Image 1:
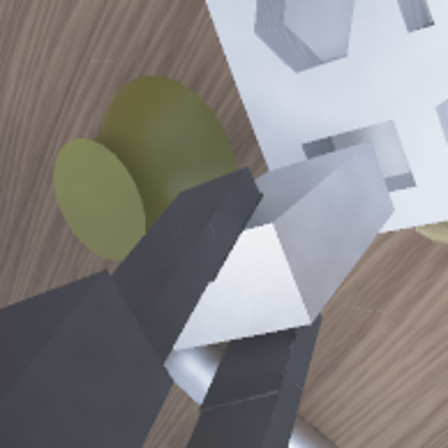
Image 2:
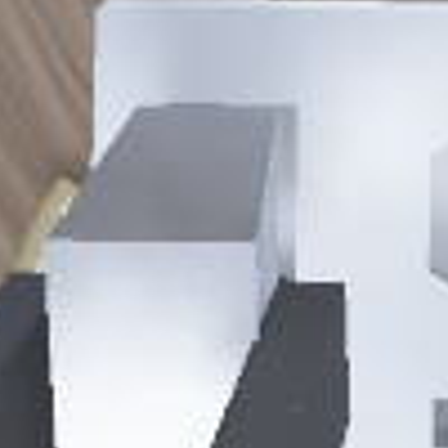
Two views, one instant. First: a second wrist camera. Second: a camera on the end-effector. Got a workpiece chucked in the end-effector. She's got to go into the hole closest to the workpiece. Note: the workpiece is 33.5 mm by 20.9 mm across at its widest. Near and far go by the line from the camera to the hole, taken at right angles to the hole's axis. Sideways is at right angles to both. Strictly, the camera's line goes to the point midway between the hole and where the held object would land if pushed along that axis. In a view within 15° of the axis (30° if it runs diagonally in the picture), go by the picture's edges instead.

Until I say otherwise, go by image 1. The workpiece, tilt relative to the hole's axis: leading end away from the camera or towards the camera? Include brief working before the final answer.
If it were straight, the workpiece would be seen about 37° from end-on
It's seen about 24° from end-on
Its back end leans 37 - 24 = 13° towards the camera, so its leading end points away from the camera
=> Away
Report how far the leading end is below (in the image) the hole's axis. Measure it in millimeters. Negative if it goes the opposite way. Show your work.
Leading end at [329, 190], hole at [357, 164]
Gap along the axis ≈ 19.0 mm
Pushed straight in, it lands at [358, 167]
Its miss has a component of 3.2 px down in the image
Scale that way ≈ 3.24 px/mm
Offset = 3.2 / 3.24 = 1.0 mm
=> 1.0
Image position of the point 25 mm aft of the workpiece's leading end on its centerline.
[299, 217]
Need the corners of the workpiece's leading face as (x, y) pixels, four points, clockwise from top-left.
[267, 171], [371, 140], [395, 210], [291, 237]
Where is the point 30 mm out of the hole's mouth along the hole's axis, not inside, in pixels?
[309, 202]
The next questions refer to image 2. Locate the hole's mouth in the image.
[230, 209]
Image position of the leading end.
[209, 215]
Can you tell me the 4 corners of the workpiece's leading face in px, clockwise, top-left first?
[138, 104], [279, 106], [278, 322], [143, 320]
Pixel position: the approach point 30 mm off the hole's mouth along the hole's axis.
[205, 219]
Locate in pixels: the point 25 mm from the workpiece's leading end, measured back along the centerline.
[194, 264]
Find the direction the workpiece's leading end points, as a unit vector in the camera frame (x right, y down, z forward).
[-0.14, -0.26, 0.96]
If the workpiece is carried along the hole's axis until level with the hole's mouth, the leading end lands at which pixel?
[224, 209]
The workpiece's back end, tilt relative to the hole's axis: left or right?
Right
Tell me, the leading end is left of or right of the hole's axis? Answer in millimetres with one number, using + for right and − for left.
-1.0
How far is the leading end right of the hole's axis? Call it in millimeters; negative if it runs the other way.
-1.0
